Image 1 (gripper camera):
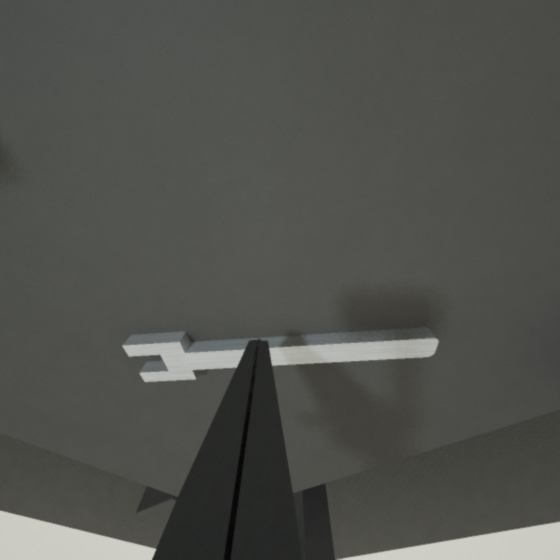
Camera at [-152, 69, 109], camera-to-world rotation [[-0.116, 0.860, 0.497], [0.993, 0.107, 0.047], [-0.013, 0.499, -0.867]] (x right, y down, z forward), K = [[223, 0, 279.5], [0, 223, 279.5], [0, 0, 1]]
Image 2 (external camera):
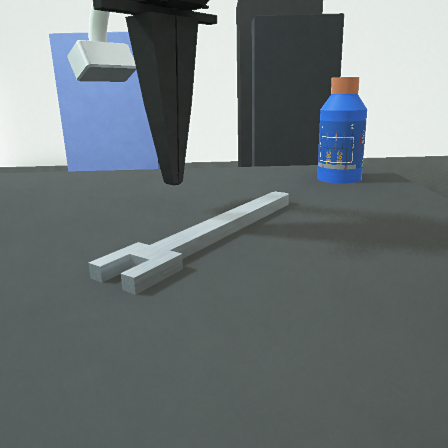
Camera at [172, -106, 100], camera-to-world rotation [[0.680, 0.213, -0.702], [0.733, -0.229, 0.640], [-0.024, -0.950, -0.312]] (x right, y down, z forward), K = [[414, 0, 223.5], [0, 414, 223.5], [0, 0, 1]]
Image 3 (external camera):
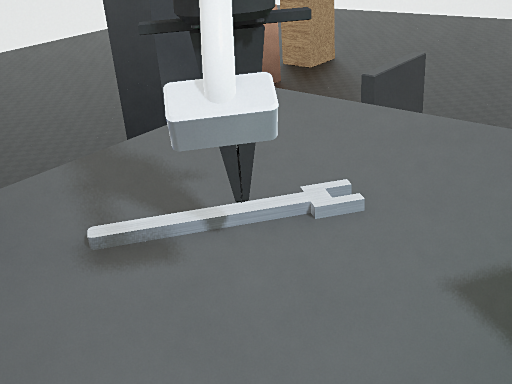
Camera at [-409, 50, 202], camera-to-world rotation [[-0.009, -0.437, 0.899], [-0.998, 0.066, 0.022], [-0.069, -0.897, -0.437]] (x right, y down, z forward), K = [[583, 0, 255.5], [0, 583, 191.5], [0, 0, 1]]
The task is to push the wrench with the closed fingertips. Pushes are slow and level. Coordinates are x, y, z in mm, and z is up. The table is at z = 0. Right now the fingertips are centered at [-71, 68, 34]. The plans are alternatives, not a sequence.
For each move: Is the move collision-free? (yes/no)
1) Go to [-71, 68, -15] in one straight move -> no
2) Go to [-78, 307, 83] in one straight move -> no
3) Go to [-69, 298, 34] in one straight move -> no
